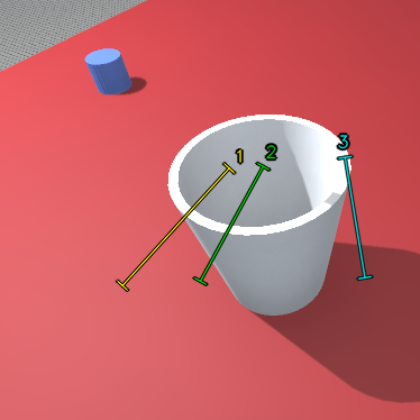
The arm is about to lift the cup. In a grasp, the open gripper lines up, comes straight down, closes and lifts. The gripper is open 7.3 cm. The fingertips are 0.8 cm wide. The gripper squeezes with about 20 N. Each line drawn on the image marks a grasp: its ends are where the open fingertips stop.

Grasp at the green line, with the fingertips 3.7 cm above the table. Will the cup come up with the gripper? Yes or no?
Yes
